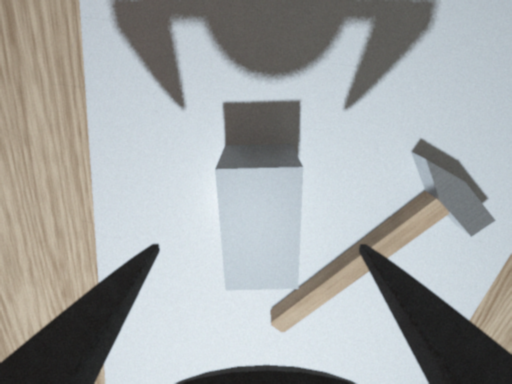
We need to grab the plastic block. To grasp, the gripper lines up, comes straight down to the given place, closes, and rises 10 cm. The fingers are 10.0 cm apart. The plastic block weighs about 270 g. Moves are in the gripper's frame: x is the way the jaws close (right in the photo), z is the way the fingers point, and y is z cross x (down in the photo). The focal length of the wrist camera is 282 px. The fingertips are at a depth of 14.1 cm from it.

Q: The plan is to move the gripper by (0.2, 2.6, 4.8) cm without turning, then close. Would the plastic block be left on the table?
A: No.

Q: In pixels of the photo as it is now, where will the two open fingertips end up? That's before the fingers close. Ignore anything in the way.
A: (188, 239) and (333, 239)

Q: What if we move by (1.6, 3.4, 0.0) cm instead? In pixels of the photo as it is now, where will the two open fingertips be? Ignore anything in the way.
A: (196, 298) and (379, 299)

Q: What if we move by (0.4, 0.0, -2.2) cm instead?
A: (152, 276) and (385, 276)

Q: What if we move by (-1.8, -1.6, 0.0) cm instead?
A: (118, 218) and (327, 219)

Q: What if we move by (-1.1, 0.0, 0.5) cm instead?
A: (141, 242) and (335, 242)
